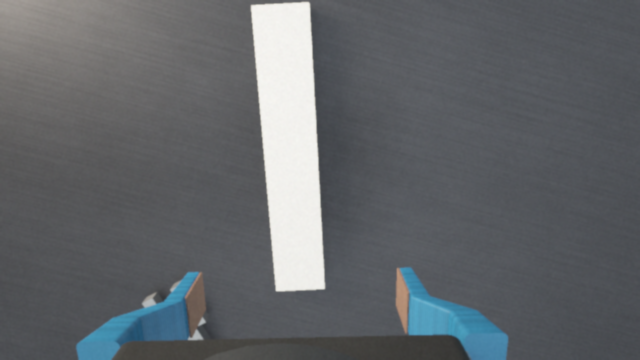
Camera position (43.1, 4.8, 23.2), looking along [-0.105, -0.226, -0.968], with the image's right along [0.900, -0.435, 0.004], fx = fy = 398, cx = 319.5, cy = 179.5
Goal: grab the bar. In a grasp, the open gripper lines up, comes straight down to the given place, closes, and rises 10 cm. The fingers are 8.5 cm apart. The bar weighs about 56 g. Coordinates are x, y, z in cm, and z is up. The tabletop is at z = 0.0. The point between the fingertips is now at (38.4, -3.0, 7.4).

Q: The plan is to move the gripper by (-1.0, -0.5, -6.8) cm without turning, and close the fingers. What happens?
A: It's held firmly, and lifts cleanly.
